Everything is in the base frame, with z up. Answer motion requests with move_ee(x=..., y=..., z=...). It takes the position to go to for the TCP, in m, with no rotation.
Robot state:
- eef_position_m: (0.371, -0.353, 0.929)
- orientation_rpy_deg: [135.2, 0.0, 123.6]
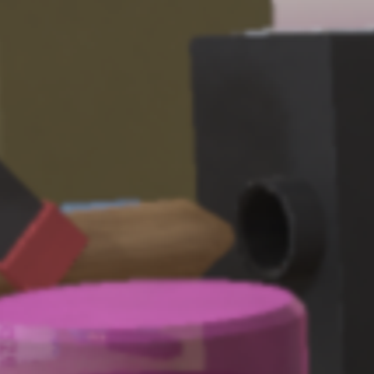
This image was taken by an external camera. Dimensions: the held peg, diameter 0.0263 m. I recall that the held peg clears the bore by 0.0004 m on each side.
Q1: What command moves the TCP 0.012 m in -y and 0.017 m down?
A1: move_ee(x=0.371, y=-0.365, z=0.912)
